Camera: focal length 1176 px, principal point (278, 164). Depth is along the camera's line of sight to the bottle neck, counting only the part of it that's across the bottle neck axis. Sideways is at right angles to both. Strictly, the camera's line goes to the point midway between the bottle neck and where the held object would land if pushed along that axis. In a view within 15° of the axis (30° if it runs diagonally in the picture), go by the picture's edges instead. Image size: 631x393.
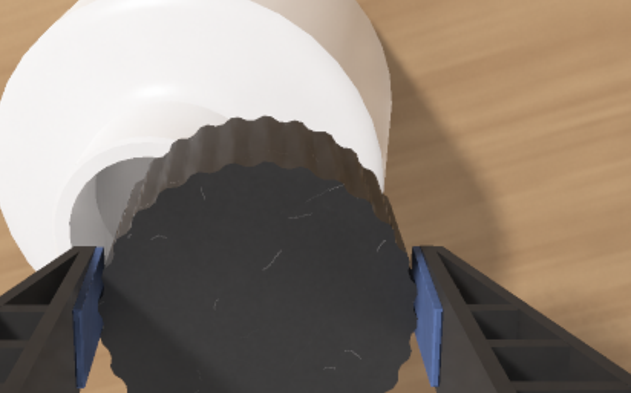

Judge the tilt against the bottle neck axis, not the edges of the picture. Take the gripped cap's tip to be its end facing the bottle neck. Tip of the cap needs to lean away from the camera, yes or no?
No

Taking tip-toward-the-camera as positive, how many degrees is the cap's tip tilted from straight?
-8.7 degrees

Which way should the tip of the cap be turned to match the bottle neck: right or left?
Right

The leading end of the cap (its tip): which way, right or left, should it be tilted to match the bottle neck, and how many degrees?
Right, 5.1°

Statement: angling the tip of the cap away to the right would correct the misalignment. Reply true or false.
true

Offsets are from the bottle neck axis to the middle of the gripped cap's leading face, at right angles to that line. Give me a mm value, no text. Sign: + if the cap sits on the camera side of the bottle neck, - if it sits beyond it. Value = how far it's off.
17.5

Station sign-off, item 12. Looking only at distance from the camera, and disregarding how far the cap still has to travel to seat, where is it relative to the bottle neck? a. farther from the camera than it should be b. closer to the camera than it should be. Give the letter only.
b

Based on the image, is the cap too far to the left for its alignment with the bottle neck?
No

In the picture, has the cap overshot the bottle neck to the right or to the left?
It has overshot to the right.
